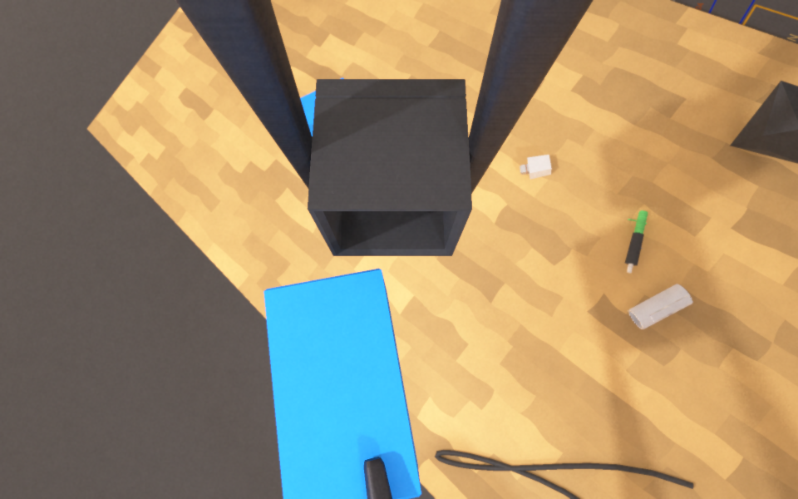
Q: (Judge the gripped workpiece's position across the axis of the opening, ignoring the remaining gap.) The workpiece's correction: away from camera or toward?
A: Toward the camera.
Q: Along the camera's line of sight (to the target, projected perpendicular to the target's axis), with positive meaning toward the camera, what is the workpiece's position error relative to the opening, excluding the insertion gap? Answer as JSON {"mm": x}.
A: {"mm": -21.6}
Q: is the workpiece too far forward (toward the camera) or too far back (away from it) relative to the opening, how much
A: too far back, 21.6 mm
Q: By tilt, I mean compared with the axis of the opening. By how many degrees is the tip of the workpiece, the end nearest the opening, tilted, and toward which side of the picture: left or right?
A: 10° to the left
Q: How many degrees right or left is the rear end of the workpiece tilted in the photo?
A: 10° right.
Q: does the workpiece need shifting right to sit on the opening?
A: yes
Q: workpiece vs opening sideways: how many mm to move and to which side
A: 22.3 mm, right
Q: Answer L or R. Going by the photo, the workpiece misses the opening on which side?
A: L
